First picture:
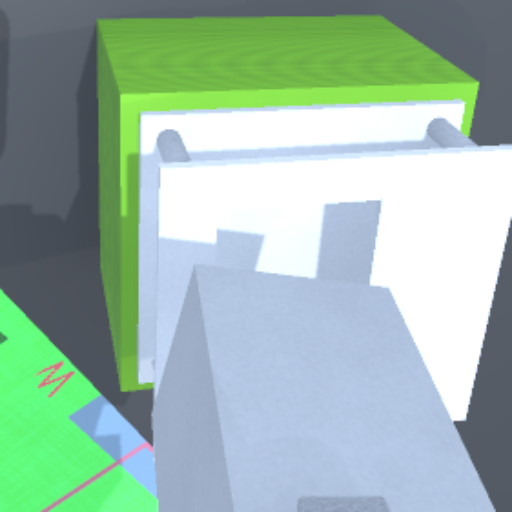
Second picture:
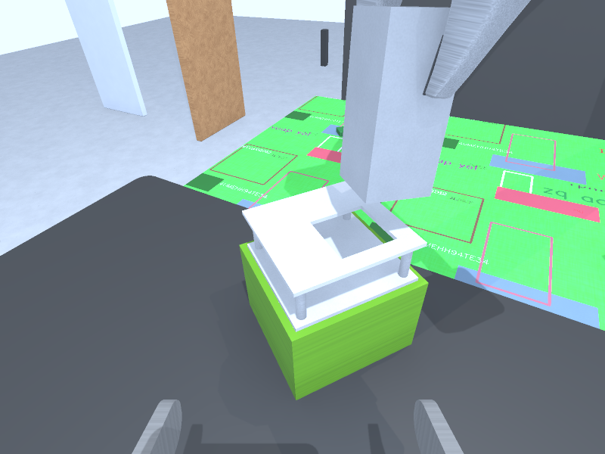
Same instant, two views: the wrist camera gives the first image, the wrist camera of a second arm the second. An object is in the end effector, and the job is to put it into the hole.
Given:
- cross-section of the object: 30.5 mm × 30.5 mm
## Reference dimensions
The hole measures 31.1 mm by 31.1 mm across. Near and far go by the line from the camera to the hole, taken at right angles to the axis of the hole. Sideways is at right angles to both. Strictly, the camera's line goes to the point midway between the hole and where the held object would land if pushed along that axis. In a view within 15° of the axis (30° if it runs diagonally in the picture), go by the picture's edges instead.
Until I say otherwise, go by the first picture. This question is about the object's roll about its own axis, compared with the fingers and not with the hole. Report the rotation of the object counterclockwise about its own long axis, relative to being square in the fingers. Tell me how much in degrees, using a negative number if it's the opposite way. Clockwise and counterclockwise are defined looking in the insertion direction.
-13
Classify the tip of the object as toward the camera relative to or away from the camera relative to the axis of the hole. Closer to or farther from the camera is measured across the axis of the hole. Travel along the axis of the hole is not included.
Toward
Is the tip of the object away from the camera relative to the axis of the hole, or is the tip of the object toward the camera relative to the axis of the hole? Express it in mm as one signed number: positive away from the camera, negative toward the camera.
-8.5
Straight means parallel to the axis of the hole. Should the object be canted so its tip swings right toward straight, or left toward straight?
Left
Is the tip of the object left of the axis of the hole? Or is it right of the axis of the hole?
Left
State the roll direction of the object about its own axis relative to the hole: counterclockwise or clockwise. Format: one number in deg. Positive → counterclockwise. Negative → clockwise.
-10
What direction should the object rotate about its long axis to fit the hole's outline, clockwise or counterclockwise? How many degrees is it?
Counterclockwise, 10°
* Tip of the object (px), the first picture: (266, 352)
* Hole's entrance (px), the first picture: (294, 277)
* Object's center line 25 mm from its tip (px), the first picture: (300, 489)
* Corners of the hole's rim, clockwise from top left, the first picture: (217, 210), (382, 199), (361, 336), (210, 353)
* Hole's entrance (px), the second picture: (352, 230)
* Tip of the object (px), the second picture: (382, 185)
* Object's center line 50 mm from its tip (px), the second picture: (400, 66)
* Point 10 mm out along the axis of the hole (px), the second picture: (353, 213)
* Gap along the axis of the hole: 24.1 mm
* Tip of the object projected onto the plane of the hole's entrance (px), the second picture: (377, 226)
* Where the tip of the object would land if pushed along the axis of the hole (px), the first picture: (231, 268)
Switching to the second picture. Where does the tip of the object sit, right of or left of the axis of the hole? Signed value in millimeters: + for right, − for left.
12.0
